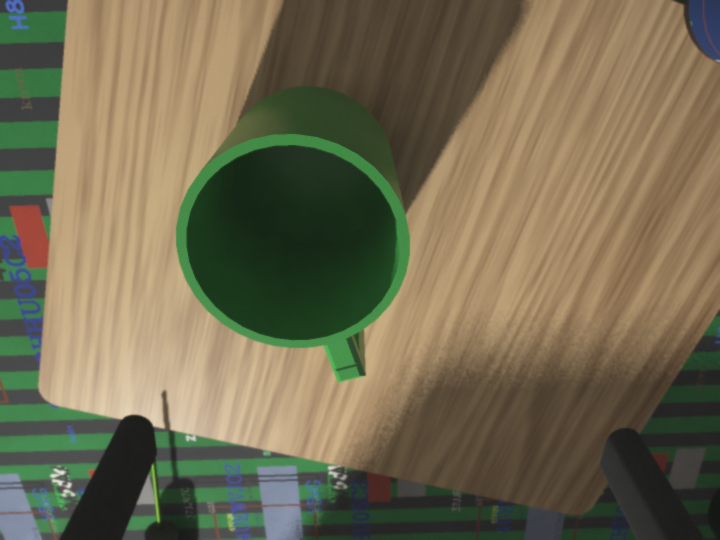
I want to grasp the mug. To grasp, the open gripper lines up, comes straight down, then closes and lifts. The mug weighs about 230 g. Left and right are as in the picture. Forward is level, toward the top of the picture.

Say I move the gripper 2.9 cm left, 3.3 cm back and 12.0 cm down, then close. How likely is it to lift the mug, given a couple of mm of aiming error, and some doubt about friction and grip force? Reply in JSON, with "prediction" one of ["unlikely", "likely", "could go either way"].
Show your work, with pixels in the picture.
Open fingertips: [183, 301] and [412, 309]
Their height above the table: 6.2 cm
Way in: clear.
The fingers overlap it by 3.0 cm from their tips.
Width at the pads: 3.5 cm
Once gripped, the pads press on it head-on.
Weight: about 230 g
Center of mass: [309, 211], 3.1 cm horizontally from the middle of where it's gripped
The pads can hold that.
Answer: {"prediction": "likely"}
